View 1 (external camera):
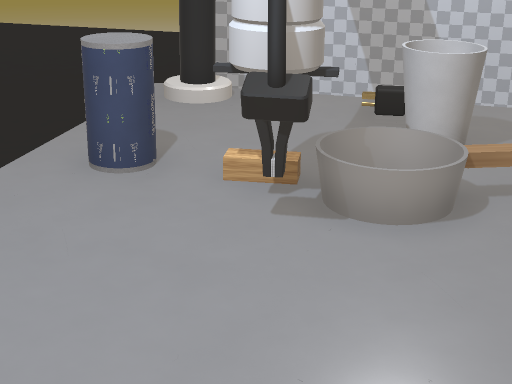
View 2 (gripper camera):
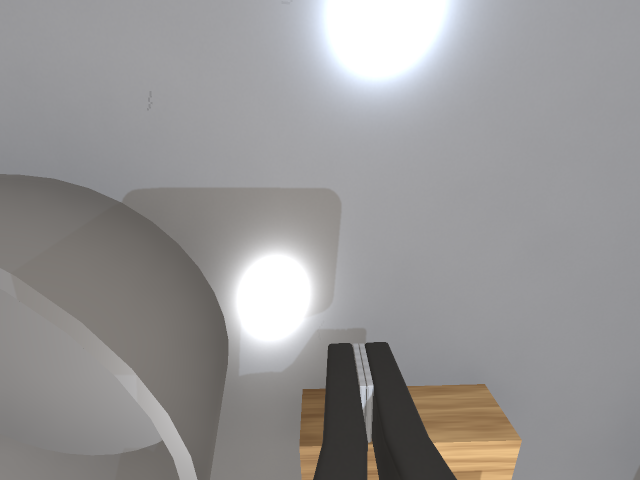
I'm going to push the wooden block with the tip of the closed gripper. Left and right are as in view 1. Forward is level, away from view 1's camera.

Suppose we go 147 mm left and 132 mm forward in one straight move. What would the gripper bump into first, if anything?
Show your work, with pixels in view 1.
Path of the gripper's tip: [274, 173] to [129, 131]
Height above the table: 18 mm to 18 mm
After 30 mm, a finger hits the wooden block at [250, 158].
Answer: The wooden block
